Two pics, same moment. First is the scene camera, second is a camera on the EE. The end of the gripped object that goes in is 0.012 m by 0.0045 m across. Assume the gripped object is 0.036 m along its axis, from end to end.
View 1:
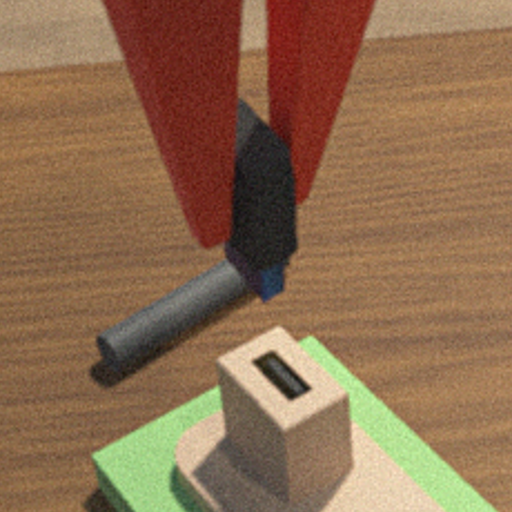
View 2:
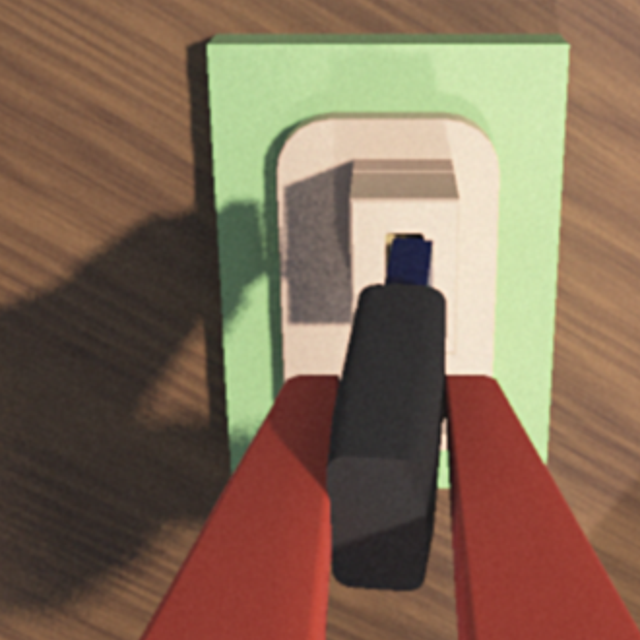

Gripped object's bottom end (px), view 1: [254, 273]
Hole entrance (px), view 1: [281, 375]
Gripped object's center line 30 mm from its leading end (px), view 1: [246, 161]
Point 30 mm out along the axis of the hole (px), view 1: [268, 243]
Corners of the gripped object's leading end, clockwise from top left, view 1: [224, 257], [245, 244], [285, 291], [263, 304]
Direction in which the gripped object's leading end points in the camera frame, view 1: [0.02, 0.67, 0.75]
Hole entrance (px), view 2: [404, 279]
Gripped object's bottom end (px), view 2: [412, 284]
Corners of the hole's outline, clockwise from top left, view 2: [384, 232], [424, 232], [423, 324], [384, 324]
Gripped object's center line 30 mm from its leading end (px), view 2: [384, 474]
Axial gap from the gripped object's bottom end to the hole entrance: 18 mm
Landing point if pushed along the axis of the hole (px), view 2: [410, 229]
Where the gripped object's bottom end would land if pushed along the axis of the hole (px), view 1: [262, 351]

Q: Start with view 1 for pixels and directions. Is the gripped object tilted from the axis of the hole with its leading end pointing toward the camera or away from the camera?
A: Away

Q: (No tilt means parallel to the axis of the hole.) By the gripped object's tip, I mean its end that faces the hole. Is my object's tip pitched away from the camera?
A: Yes.

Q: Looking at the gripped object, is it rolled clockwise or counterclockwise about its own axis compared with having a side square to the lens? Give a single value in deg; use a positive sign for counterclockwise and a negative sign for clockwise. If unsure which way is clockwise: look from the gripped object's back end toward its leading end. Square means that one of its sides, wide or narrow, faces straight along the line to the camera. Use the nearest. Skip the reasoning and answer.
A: 31

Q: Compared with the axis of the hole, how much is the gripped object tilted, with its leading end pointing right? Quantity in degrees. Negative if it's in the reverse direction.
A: -1

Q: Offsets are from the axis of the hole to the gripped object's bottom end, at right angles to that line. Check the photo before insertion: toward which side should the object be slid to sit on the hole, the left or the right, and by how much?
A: The right, 3 mm

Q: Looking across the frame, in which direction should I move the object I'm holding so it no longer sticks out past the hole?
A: To the right.

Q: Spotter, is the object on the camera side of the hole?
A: No
